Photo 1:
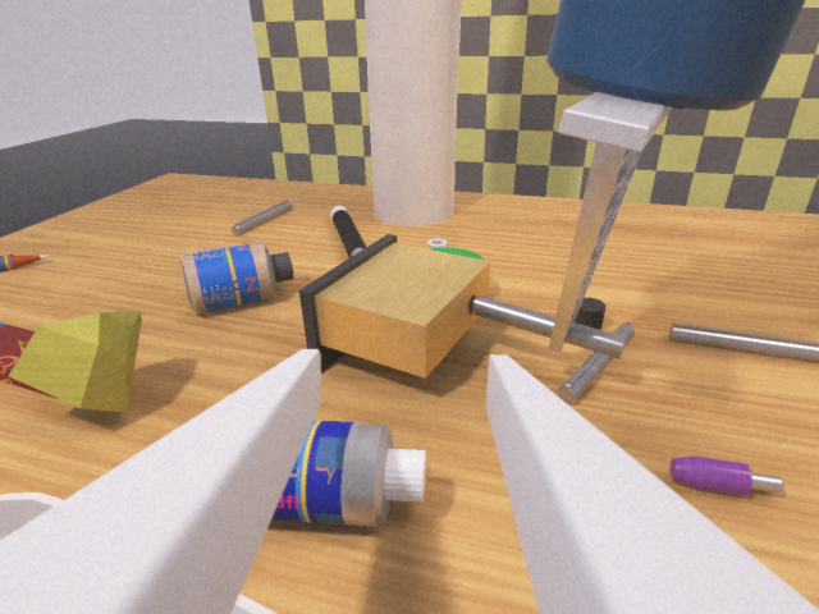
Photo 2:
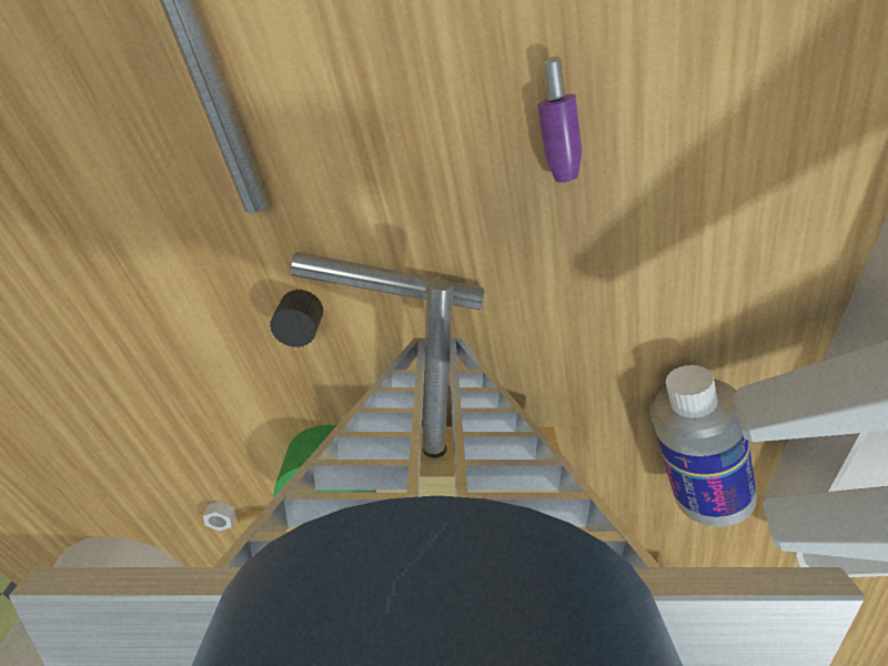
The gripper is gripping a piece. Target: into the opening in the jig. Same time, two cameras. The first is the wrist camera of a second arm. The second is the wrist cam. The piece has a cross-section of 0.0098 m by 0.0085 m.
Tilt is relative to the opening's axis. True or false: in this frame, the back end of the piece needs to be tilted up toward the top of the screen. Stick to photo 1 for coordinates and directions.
True
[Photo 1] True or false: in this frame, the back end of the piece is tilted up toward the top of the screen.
False
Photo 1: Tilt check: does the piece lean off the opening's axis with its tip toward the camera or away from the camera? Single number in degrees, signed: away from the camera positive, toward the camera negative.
0
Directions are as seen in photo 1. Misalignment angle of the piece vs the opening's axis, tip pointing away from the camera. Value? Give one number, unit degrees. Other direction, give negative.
0
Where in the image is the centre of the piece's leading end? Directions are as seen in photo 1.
(475, 303)
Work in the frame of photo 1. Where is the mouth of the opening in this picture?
(472, 304)
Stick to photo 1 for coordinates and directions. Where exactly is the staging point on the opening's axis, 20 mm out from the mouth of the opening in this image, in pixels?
(512, 313)
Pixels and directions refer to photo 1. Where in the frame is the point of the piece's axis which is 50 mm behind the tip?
(581, 334)
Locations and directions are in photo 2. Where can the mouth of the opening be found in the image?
(434, 448)
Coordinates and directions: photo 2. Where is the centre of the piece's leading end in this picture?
(433, 446)
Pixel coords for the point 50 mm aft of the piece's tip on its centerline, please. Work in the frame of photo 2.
(437, 332)
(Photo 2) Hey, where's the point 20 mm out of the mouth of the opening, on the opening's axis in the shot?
(434, 409)
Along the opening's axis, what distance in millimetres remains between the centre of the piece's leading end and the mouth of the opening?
1.8 mm
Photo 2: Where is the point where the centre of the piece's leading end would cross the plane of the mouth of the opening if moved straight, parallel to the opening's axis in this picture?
(433, 450)
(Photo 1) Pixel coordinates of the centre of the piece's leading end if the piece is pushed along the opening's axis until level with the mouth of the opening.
(472, 302)
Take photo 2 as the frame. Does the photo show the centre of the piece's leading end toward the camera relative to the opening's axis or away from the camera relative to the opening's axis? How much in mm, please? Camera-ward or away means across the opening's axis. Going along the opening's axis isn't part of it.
Toward, 0.6 mm
